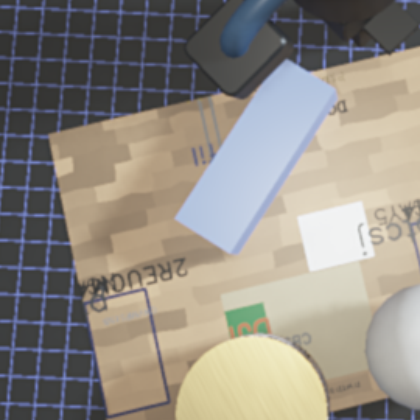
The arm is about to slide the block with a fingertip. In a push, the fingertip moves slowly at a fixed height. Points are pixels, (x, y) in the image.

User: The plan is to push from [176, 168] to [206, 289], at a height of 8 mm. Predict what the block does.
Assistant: It slides, and turns counterclockwise by about 20° (seen from above).
